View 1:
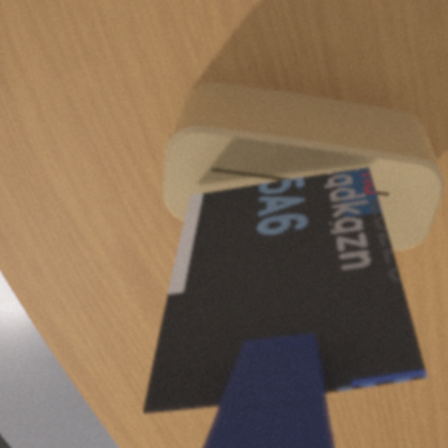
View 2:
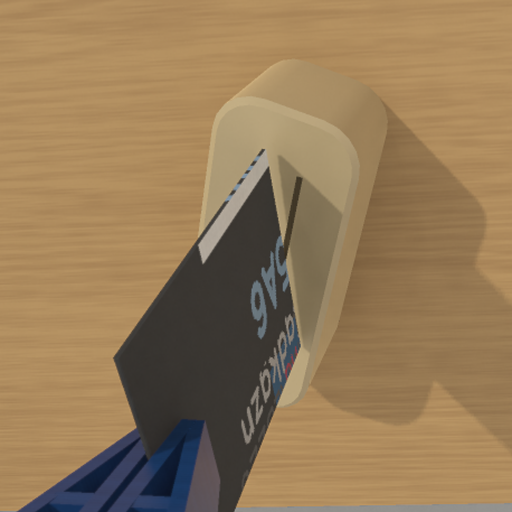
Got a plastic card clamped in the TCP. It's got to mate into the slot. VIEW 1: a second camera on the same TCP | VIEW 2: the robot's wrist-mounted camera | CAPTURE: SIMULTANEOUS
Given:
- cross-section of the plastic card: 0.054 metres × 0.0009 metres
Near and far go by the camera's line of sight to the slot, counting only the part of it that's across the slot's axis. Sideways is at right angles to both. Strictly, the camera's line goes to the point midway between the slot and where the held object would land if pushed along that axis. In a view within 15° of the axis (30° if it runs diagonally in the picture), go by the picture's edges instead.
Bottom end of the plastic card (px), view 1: [279, 181]
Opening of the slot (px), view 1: [301, 181]
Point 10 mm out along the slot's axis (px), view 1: [302, 199]
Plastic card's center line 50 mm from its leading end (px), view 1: [280, 282]
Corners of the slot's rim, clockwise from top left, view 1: [214, 167], [387, 192], [386, 196], [214, 171]
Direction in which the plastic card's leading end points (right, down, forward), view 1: [-0.03, -0.54, 0.84]
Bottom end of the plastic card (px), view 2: [283, 254]
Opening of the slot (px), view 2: [280, 274]
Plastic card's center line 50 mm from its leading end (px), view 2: [224, 369]
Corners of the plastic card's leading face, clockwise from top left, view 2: [263, 154], [267, 154], [300, 341], [296, 341]
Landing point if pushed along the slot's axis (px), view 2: [285, 251]
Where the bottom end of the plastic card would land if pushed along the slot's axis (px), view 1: [279, 178]
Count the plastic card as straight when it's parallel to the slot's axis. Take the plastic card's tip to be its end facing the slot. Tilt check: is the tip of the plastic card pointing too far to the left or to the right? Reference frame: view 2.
left
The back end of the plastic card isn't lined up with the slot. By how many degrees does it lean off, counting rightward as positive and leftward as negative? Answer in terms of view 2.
+3°
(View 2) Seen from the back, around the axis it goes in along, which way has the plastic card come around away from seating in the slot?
Counterclockwise
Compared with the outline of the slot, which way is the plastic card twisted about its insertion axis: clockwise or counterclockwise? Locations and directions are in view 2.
It's twisted counterclockwise.
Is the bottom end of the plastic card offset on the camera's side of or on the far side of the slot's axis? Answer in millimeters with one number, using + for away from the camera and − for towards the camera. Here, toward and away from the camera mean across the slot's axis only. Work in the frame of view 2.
-6.5
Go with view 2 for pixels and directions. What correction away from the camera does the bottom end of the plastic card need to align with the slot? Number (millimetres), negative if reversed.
+6.5
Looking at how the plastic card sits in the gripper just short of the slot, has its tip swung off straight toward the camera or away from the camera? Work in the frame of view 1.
Its tip has swung 3° away from the camera.
